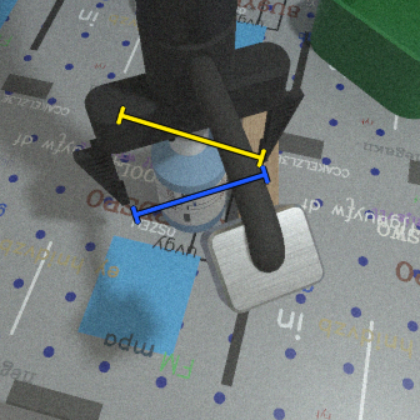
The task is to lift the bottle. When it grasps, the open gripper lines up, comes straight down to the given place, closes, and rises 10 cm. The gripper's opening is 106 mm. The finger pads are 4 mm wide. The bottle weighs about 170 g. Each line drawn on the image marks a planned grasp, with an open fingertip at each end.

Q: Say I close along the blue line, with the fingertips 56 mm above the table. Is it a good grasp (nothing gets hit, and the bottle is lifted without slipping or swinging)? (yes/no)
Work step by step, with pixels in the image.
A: Open fingertips: (135, 214) and (265, 174)
Way in: clear.
The fingers overlap it by 34 mm from their tips.
They meet a corner or a slope.
That's too steep for friction to hold.
Answer: no
